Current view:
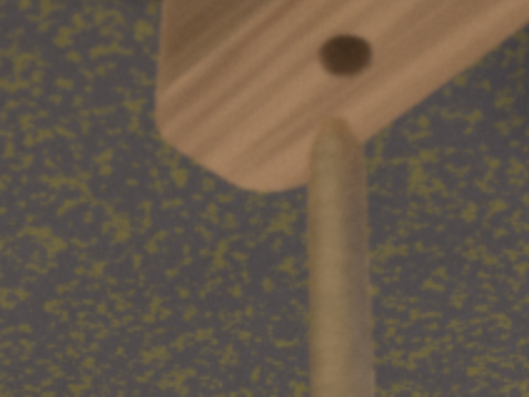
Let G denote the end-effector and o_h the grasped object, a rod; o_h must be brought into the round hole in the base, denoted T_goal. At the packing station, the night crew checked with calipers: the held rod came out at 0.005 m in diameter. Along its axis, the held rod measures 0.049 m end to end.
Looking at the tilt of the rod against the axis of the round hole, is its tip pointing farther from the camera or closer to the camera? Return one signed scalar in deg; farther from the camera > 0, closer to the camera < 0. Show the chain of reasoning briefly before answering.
If it were straight, the rod would be seen about 47° from end-on
It's seen about 66° from end-on
Its rear end leans 66 - 47 = 19° farther from the camera, so its tip points closer to the camera
Final answer: -19

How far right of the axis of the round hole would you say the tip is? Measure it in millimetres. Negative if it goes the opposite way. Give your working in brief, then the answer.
Tip at [335, 122], round hole at [345, 56]
Gap along the axis ≈ 7.2 mm
Pushed straight in, it lands at [328, 64]
Its miss has a component of 17.3 px left
Scale that way ≈ 10.49 px/mm
Offset = 17.3 / 10.49 = 1.6 mm
Final answer: -1.6

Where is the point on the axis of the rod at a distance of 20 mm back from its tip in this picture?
[341, 367]

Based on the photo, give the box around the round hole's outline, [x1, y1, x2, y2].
[317, 36, 372, 77]

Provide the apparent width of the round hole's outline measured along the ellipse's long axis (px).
56 px

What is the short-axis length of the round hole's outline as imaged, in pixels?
41 px

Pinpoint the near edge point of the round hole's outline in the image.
[342, 36]

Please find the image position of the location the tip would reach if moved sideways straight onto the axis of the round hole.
[352, 113]
